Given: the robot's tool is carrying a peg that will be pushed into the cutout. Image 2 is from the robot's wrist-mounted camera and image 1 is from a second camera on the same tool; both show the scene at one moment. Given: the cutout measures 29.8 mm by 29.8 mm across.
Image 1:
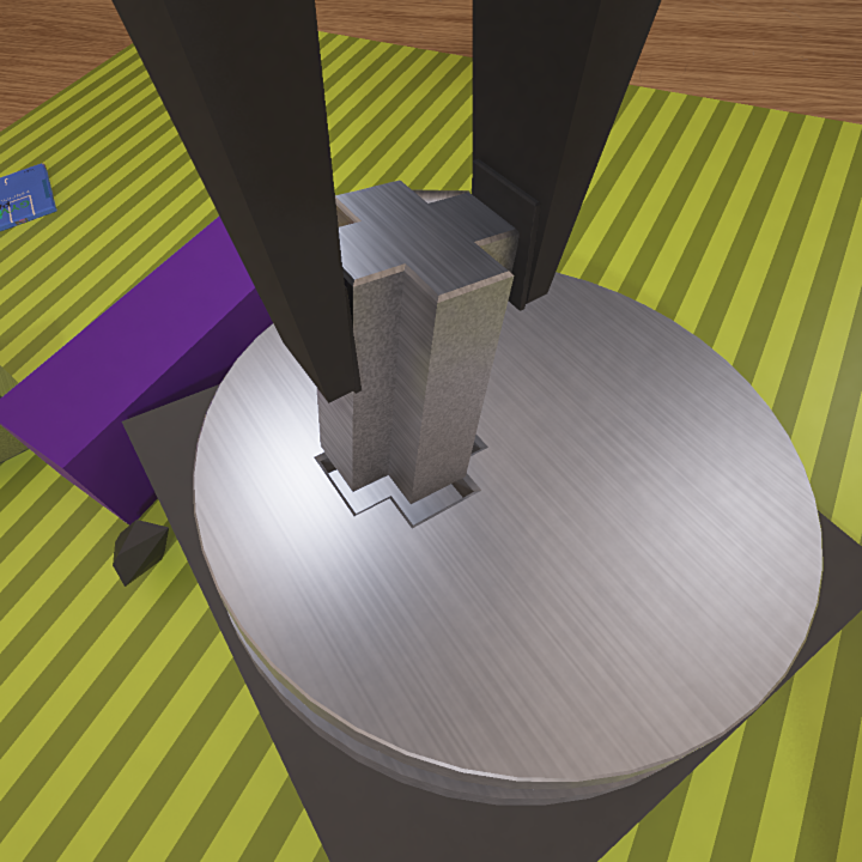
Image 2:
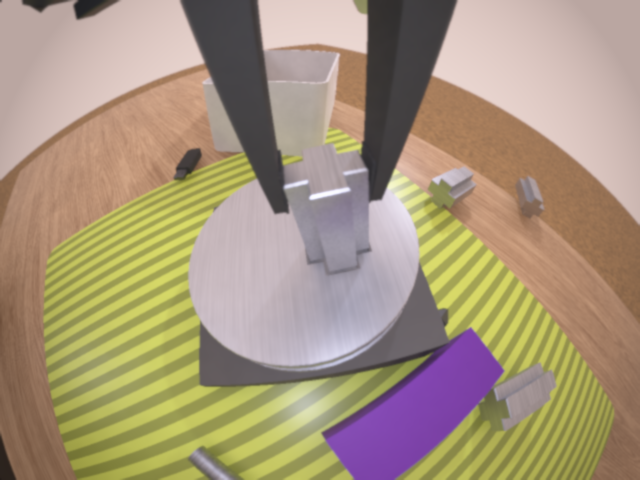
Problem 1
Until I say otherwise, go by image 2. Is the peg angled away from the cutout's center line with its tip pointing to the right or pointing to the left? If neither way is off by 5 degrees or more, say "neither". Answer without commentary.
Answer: neither

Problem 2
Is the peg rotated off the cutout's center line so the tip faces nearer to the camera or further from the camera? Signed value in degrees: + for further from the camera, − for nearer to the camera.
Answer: 0

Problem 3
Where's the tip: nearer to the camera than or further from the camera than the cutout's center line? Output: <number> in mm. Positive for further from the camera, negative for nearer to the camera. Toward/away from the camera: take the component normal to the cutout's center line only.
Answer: -1.2

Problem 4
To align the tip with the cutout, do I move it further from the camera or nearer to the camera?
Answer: further

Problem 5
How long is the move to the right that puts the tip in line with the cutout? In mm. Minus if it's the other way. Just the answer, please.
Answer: -0.3

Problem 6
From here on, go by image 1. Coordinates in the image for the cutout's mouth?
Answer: (402, 452)

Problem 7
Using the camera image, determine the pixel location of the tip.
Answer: (398, 441)

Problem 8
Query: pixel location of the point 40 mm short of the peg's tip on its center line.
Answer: (413, 272)

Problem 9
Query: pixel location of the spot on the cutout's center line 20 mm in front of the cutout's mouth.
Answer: (407, 382)

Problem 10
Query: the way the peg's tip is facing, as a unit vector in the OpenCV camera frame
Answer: [-0.09, 0.65, 0.76]

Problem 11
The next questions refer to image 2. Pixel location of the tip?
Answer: (337, 244)

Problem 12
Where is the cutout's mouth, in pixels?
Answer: (336, 244)

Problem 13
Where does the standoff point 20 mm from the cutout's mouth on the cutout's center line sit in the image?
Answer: (332, 218)

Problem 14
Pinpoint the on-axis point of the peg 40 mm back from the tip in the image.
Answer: (325, 181)

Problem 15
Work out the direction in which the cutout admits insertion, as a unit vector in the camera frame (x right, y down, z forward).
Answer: [0.12, 0.58, 0.80]

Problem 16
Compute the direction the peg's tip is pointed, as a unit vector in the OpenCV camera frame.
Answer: [0.14, 0.58, 0.80]

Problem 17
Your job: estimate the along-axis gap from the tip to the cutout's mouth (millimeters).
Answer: 2.0 mm

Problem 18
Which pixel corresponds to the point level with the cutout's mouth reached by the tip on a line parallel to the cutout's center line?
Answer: (337, 246)

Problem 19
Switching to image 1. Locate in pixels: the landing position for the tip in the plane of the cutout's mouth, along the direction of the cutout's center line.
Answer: (397, 448)
